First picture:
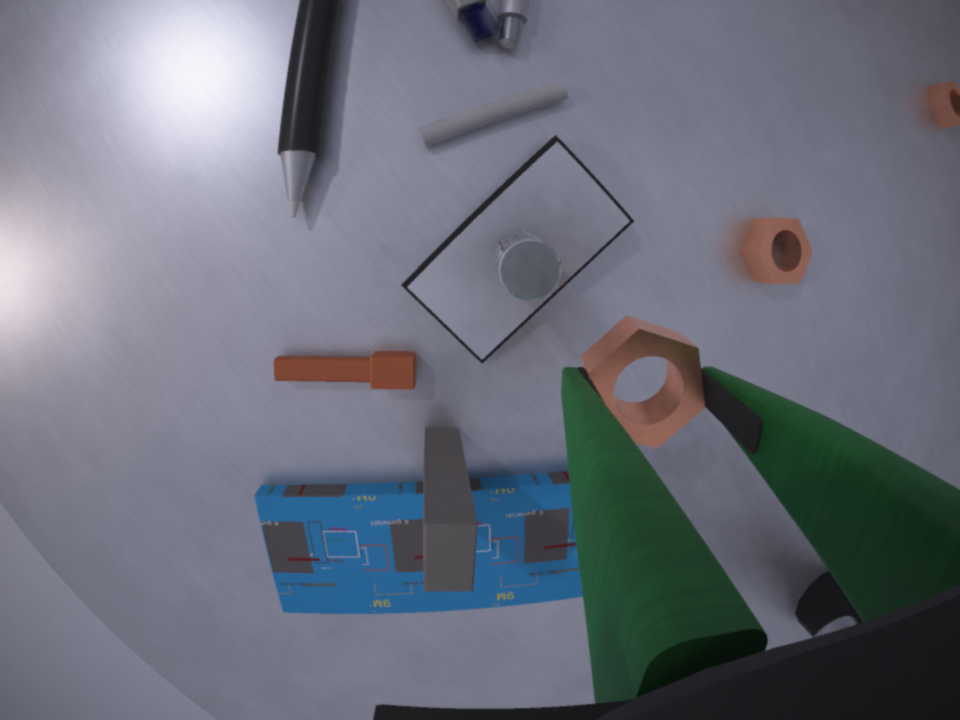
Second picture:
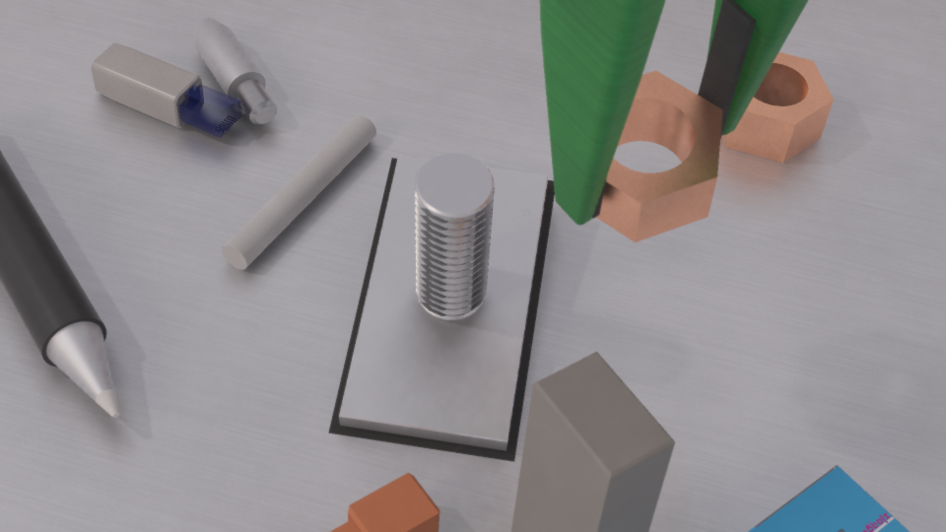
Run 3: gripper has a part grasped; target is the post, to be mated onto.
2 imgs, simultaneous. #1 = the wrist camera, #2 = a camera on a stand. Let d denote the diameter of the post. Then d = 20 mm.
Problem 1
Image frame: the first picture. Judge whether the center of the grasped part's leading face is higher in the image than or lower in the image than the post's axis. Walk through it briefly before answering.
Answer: Leading end at (636, 371), post at (530, 270)
Gap along the axis ≈ 9.3 mm
Pushed straight on, it lands at (628, 362)
Its miss has a component of 91.8 px toward the bottom of the picture
Scale that way ≈ 3.1 px/mm
Offset = 91.8 / 3.1 = 29.6 mm
Final answer: Lower

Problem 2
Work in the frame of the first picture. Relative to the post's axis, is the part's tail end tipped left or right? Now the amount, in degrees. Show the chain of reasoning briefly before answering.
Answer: Leading end at (636, 371)
10 mm back along its center line: (643, 382)
If it were straight, that would be at (645, 382)
The difference has a component of 2.1 px left
At about 3.2 px/mm, that's 2.1 / 3.2 = 0.7 mm
Its tail end leans asin(0.7 / 10) = 4° that way, so its leading end points right
Final answer: Left, 4 degrees

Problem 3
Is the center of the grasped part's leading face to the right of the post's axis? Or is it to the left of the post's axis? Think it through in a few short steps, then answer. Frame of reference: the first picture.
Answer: Leading end at (636, 371), post at (530, 270)
Gap along the axis ≈ 9.3 mm
Pushed straight on, it lands at (628, 362)
Its miss has a component of 102.7 px right
Scale that way ≈ 3.1 px/mm
Offset = 102.7 / 3.1 = 33.1 mm
Final answer: Right
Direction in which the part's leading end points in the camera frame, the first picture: [0.07, -0.30, 0.95]
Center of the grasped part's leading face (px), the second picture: (642, 176)
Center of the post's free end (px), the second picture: (454, 182)
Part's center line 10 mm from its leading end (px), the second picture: (646, 152)
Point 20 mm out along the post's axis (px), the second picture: (456, 132)
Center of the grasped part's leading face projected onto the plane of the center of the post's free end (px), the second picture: (637, 199)

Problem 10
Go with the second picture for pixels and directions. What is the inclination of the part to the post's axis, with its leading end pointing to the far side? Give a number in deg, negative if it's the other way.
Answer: 3

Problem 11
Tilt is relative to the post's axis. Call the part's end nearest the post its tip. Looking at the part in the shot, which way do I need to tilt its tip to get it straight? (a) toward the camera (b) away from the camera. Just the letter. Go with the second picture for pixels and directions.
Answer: a

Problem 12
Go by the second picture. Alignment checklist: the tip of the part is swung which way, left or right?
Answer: right
